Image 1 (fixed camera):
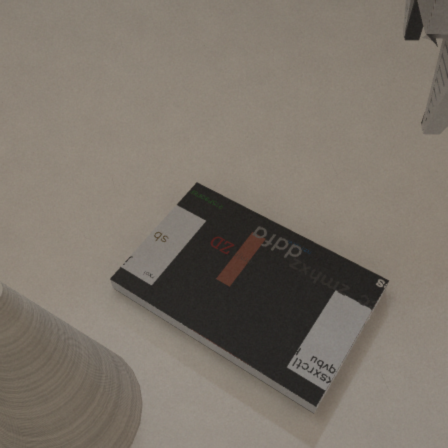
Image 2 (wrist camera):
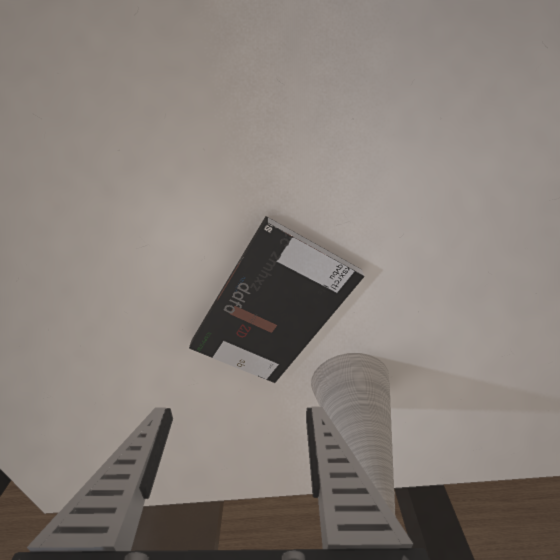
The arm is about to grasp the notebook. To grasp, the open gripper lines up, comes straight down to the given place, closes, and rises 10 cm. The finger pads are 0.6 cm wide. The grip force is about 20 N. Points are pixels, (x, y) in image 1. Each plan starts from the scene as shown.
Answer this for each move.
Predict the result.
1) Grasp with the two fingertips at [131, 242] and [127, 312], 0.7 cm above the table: It slips out as the fingers close.
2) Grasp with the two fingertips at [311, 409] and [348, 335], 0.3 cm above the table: A finger hits the notebook on the way in.
